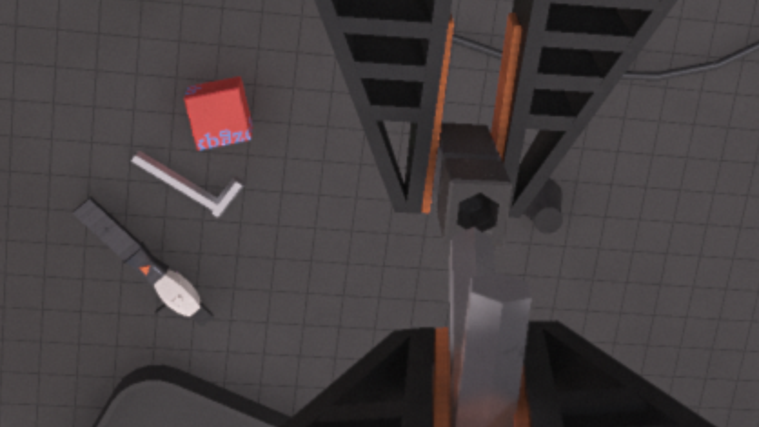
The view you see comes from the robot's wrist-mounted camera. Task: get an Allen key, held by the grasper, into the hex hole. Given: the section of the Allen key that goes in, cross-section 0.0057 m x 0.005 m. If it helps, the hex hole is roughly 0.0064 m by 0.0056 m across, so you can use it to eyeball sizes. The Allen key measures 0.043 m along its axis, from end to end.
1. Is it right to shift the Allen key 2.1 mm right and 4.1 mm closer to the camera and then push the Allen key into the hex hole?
Not yet. That move goes the wrong way. Swing the Allen key's tail end 5.1° right and 5.1° farther from the camera, pivoting on its tip. Move the Allen key 2.1 mm right and 4.1 mm farther from the camera. Then slide it straight in.
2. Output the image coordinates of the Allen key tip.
[471, 248]
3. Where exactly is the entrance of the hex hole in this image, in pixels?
[477, 214]
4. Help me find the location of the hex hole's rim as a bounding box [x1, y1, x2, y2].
[456, 193, 498, 234]
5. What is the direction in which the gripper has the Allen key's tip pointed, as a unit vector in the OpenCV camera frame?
[-0.02, -0.16, 0.99]
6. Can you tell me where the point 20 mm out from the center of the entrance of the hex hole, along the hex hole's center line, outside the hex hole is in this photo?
[501, 287]
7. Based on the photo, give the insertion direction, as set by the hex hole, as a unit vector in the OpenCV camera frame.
[-0.13, -0.22, 0.97]
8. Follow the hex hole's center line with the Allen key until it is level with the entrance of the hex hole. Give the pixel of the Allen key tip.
[455, 192]
